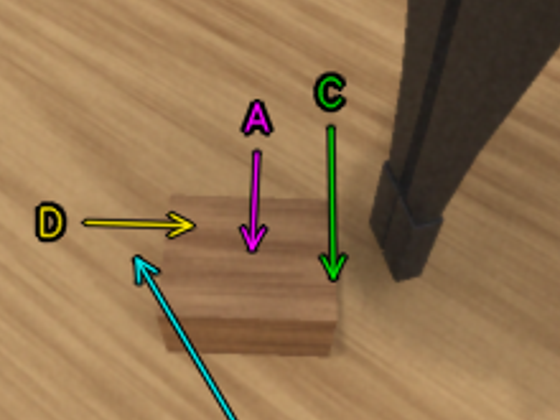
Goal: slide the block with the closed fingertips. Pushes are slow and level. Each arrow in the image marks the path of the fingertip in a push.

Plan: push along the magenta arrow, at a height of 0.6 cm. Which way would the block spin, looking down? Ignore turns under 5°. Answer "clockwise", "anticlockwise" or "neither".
neither
